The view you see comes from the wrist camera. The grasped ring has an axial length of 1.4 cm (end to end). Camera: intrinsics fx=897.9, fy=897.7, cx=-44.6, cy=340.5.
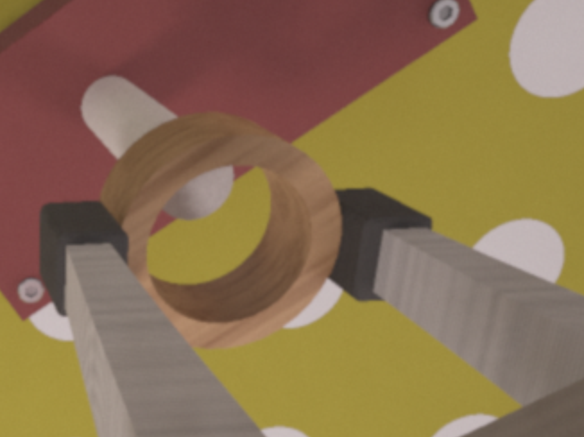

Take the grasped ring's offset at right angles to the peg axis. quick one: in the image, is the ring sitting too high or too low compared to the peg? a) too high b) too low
b

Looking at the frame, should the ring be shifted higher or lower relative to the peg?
Higher
